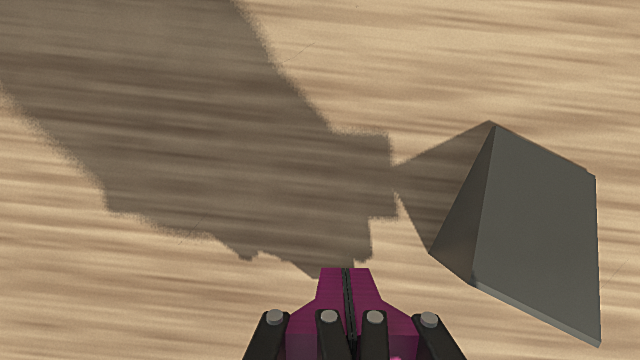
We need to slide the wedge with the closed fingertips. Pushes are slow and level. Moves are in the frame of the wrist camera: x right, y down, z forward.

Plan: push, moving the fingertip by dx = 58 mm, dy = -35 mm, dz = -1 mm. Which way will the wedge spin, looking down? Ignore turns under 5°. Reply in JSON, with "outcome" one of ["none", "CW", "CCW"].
{"outcome": "CW"}

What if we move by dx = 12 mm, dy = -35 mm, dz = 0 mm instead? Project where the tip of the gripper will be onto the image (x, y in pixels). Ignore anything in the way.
(378, 188)

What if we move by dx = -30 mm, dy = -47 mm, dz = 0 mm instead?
(260, 154)

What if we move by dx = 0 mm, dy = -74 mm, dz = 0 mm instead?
(344, 79)

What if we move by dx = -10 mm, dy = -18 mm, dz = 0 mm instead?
(317, 233)
